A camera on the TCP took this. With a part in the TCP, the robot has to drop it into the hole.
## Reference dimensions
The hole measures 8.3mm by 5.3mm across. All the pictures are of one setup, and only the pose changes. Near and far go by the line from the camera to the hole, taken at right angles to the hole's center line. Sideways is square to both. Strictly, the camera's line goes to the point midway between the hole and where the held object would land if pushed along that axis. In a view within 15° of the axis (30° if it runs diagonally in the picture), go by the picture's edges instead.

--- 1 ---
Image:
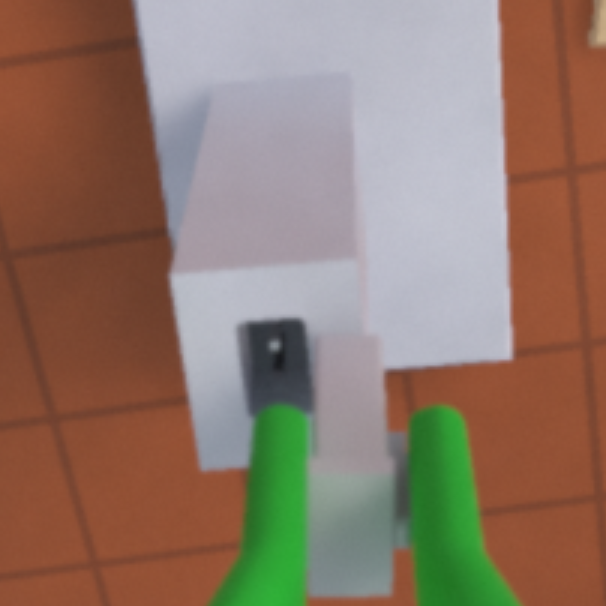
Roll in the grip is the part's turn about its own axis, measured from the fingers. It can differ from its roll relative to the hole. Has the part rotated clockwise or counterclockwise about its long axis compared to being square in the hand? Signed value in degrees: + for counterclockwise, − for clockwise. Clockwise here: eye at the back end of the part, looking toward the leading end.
0

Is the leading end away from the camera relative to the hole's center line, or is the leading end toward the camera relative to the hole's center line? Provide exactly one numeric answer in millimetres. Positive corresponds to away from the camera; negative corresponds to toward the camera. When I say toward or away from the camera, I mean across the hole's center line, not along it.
0.1

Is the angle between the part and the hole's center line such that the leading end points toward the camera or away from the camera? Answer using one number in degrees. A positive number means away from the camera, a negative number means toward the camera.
-1

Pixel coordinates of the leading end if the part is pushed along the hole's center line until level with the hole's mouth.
[348, 372]

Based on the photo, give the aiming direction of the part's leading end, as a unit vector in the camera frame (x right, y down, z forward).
[0.00, -0.52, 0.85]

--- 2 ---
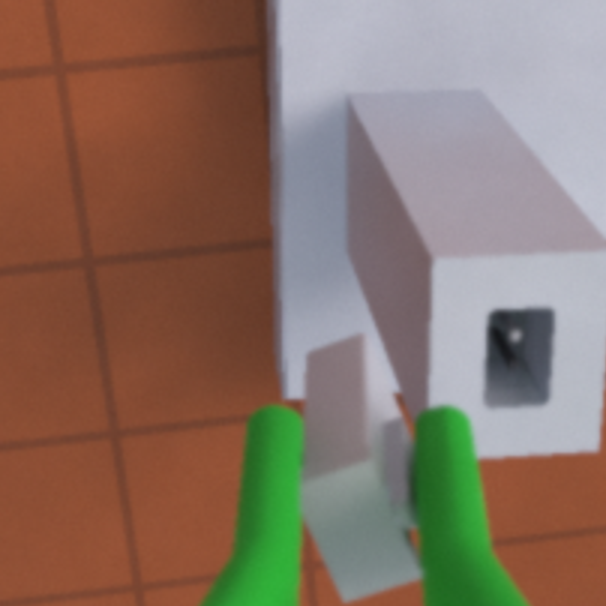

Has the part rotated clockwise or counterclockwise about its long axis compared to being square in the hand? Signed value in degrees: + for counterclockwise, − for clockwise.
21

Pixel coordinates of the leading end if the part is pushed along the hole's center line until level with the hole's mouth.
[353, 382]

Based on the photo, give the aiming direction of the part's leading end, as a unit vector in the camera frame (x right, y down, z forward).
[0.00, -0.49, 0.87]

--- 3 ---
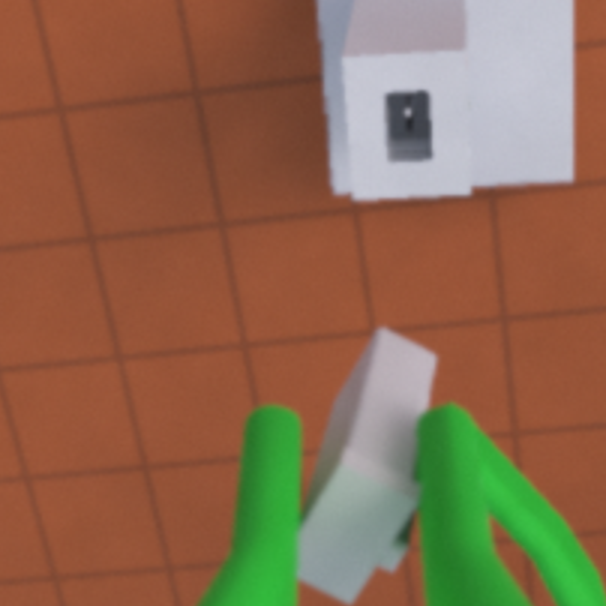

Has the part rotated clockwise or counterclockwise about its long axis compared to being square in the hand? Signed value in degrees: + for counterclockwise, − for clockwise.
-27

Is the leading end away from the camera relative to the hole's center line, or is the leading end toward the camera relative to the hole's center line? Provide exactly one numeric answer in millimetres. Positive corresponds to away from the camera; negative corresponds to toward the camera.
-2.4

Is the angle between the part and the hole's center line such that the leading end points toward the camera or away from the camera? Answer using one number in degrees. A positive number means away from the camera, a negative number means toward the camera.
-1

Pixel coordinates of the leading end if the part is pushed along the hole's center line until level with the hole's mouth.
[407, 106]

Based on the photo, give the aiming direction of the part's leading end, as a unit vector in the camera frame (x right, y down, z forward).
[0.14, -0.52, 0.84]

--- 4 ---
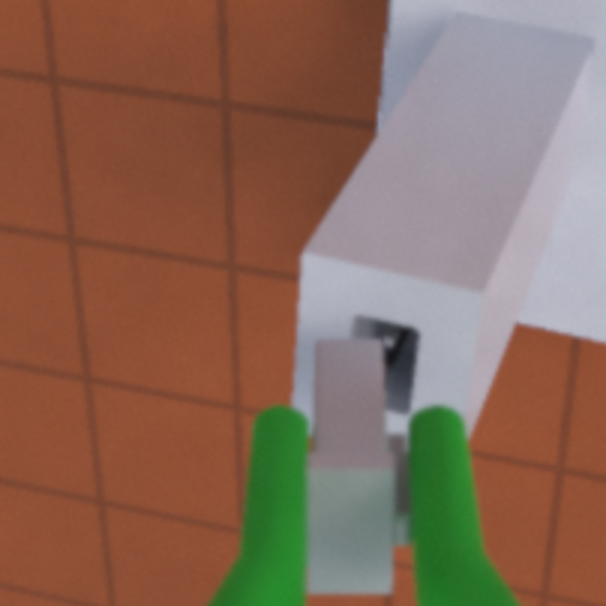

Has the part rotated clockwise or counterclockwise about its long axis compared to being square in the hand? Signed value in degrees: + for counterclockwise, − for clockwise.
0

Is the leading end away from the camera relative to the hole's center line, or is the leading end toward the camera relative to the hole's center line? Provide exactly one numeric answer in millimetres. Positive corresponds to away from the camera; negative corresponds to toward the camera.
1.0

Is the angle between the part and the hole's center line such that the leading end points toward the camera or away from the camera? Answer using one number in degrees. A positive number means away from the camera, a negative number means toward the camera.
14

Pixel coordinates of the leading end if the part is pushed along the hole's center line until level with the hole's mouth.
[358, 365]

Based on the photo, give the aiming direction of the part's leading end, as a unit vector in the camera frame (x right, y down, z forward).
[0.00, -0.49, 0.87]

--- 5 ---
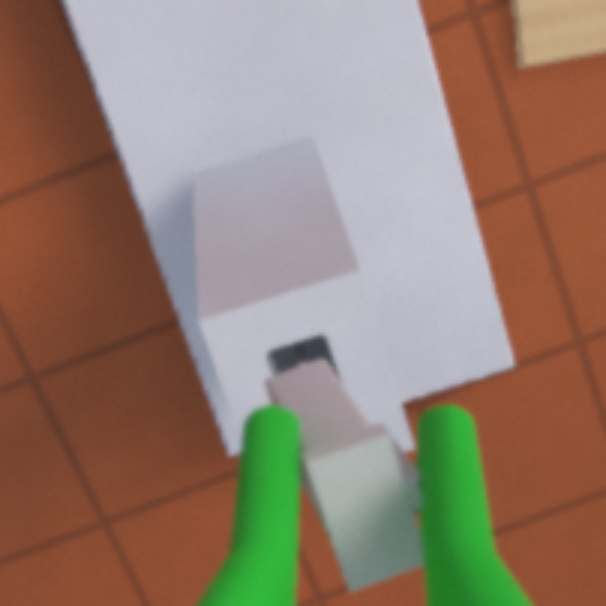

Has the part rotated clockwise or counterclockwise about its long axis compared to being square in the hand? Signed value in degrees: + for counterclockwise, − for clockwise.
17

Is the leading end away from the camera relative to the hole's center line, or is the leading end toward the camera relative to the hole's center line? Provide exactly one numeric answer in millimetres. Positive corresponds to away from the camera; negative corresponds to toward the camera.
-2.6

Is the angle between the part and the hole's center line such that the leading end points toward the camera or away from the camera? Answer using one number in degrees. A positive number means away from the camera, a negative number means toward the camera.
4

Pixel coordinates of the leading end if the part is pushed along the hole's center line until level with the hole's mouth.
[297, 359]

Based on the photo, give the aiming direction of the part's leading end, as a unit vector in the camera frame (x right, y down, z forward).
[-0.20, -0.33, 0.92]

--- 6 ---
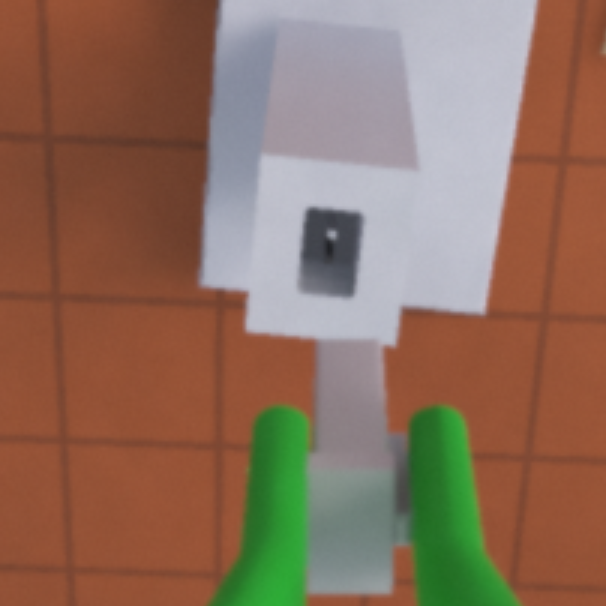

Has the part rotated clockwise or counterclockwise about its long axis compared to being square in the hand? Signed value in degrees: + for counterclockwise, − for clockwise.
0

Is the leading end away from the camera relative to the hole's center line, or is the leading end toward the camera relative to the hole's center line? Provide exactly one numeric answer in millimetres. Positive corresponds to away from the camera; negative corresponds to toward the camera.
1.0

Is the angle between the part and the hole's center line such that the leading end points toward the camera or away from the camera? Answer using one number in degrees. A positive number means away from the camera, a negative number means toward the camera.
0

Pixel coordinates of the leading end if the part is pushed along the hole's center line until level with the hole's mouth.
[347, 264]

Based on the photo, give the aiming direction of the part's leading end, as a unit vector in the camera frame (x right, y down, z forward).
[0.00, -0.49, 0.87]

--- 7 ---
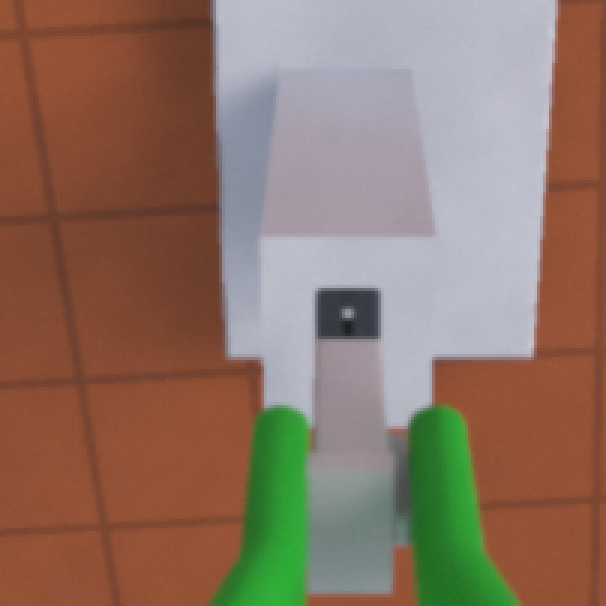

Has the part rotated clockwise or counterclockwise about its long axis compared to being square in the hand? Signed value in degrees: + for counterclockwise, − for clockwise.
0

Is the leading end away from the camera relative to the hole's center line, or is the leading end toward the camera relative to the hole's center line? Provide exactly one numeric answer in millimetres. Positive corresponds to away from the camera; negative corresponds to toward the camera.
0.0

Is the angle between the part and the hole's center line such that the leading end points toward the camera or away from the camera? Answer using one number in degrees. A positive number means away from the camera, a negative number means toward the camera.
0

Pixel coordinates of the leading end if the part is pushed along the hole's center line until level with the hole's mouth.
[347, 335]

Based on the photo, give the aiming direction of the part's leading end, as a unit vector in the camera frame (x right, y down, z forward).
[0.00, -0.49, 0.87]

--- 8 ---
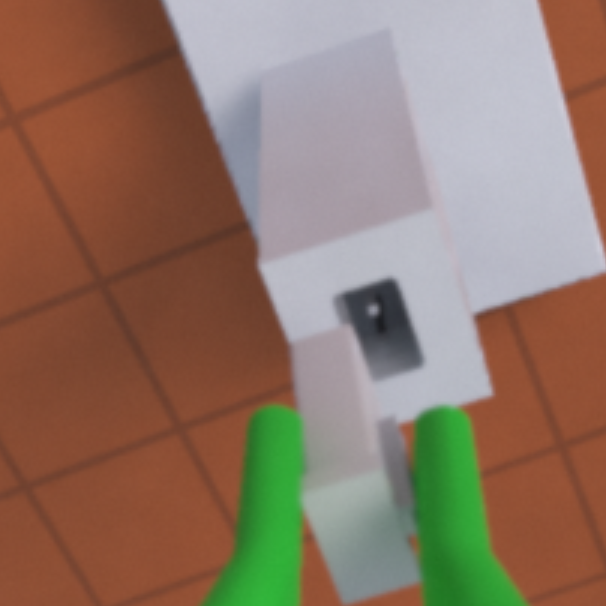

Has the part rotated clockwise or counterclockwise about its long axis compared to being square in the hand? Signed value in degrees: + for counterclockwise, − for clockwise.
18

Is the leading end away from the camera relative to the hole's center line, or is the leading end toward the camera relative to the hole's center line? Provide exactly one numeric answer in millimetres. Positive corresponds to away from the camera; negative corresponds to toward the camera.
0.8

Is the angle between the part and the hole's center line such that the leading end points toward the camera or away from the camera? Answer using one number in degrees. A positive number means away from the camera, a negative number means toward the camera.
-2

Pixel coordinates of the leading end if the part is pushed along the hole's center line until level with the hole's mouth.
[332, 345]

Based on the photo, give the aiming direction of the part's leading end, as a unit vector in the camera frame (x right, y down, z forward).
[-0.08, -0.55, 0.83]
